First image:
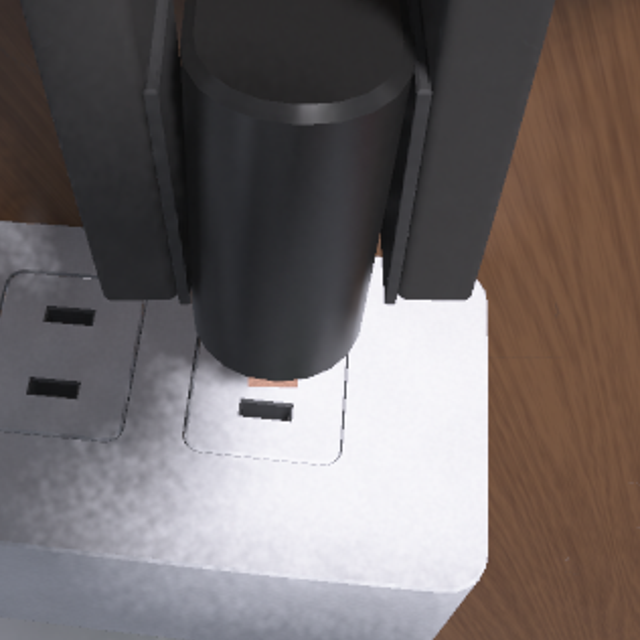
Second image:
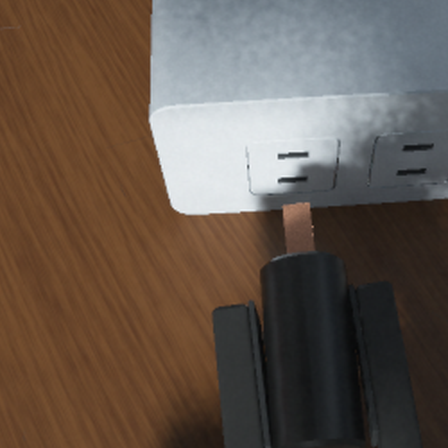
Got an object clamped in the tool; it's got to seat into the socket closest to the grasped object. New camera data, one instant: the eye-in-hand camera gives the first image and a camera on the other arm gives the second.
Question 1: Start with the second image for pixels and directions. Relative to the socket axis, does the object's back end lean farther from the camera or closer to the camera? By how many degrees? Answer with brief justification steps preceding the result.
Tip at (297, 216)
50 mm back along its center line: (317, 421)
If it were straight, that would be at (313, 422)
The difference has a component of 0.0 px closer to the camera
At about 0.9 px/mm, that's 0.0 / 0.9 = 0.0 mm
Its back end leans asin(0.0 / 50) = 0° that way
Answer: 0 degrees

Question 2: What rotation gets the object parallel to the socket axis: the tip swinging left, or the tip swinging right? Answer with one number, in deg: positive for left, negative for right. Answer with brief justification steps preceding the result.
Tip at (297, 216)
50 mm back along its center line: (317, 421)
If it were straight, that would be at (313, 422)
The difference has a component of 4.3 px right
At about 4.62 px/mm, that's 4.3 / 4.62 = 0.9 mm
Its back end leans asin(0.9 / 50) = 1° that way, so its tip points left
Answer: -1

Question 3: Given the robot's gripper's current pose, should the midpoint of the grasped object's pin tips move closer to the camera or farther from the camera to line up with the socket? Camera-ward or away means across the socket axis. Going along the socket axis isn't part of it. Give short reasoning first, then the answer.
The second image: tip at (297, 216), socket at (293, 167)
The first image: tip at (273, 341), socket at (269, 372)
Let g be the gap along the axis, d the offset away from the second image's camera, and s the offset to the right in the second image
s ≈ 0.2 mm
In the second image it looks 11.6 mm out along the axis: 0.88 g + 0.48 d = 11.6
In the first image it looks 4.0 mm out along the axis: 0.5 g + 0.86 d - 0.04 s = 4.0
Solving: g = 15.6 mm, d = -4.4 mm
Answer: farther

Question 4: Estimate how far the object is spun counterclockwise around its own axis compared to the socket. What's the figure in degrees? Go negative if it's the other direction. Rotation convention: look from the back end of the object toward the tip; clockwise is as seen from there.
5
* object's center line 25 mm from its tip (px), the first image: (281, 223)
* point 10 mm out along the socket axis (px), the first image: (273, 336)
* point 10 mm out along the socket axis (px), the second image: (295, 203)
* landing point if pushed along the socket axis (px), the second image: (293, 159)
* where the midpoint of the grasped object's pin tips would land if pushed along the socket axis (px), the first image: (267, 398)

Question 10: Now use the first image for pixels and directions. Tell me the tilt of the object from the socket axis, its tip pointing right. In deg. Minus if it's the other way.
1

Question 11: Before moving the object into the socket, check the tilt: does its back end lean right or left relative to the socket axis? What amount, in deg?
1 degree left
